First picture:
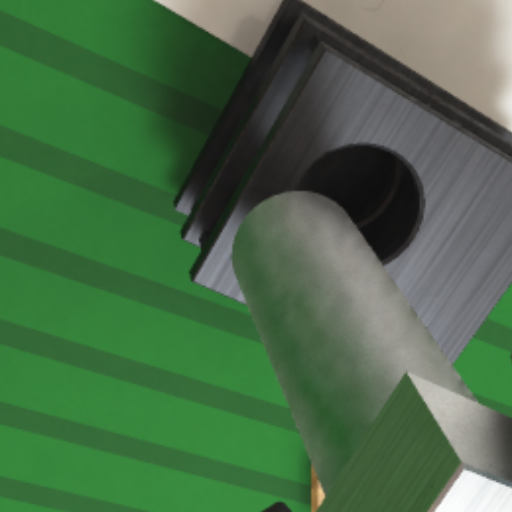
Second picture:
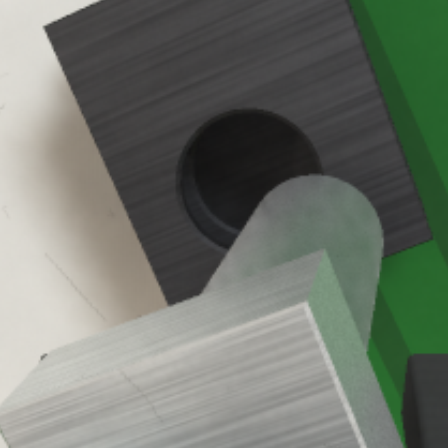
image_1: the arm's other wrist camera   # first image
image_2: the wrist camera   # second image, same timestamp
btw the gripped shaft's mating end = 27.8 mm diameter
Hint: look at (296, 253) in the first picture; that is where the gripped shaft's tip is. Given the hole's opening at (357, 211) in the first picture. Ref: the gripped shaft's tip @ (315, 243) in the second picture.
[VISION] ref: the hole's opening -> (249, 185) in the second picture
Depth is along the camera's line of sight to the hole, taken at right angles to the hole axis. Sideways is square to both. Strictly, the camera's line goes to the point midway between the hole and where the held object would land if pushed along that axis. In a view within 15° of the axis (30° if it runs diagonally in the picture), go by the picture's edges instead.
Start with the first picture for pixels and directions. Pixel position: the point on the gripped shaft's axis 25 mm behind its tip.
(323, 303)
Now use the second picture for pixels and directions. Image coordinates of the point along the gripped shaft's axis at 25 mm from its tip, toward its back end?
(302, 276)
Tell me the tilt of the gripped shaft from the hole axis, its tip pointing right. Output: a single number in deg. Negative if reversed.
+3.6
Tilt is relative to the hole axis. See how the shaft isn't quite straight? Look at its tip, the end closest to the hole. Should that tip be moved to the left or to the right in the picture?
Left
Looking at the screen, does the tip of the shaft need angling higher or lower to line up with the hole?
Lower
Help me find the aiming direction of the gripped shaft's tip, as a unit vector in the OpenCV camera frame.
[0.14, -0.39, 0.91]
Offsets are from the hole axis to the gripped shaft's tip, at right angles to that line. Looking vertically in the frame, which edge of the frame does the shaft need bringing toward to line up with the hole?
The top edge
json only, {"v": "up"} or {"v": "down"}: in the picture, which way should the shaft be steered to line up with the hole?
{"v": "up"}
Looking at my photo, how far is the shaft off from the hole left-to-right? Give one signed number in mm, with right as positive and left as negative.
+14.8 mm
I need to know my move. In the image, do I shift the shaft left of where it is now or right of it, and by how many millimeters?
Left of it, 14.8 mm
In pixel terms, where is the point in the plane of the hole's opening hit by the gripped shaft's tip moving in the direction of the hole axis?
(317, 227)
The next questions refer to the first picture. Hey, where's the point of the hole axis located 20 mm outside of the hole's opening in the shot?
(378, 249)
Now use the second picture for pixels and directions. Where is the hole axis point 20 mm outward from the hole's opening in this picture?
(240, 202)
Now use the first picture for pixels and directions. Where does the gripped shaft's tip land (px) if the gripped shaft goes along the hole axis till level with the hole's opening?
(283, 222)
